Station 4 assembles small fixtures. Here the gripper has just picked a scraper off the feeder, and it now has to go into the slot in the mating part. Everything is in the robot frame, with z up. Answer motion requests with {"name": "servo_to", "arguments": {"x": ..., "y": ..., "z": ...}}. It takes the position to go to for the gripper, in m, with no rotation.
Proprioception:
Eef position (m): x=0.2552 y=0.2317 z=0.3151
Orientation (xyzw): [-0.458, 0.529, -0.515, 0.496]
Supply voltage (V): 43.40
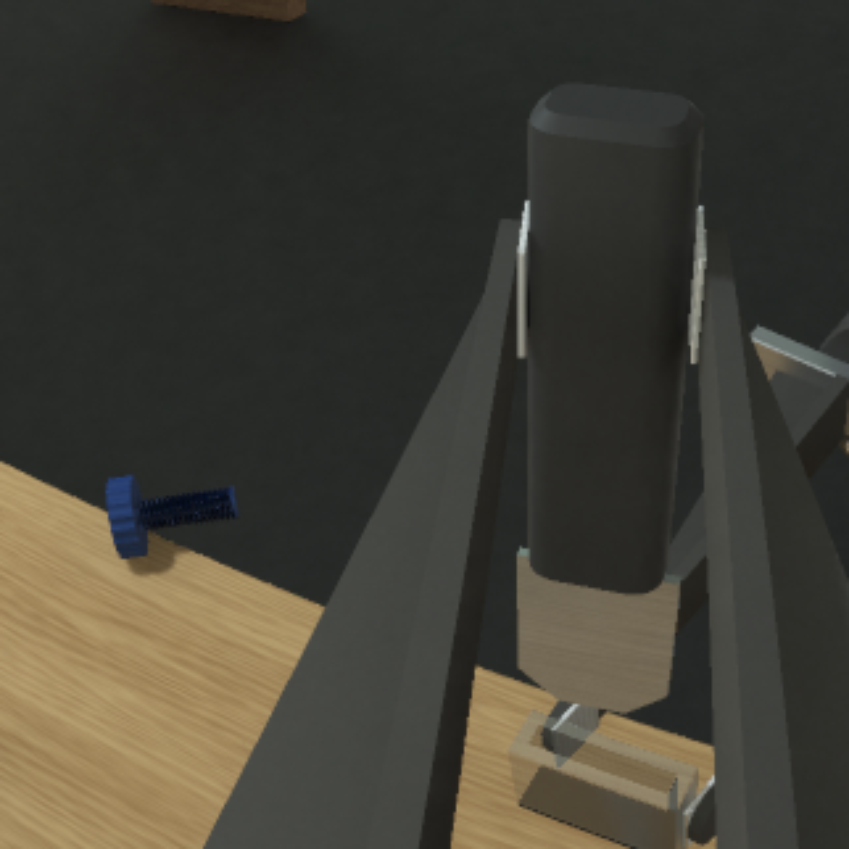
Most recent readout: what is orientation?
[-0.458, 0.529, -0.515, 0.496]
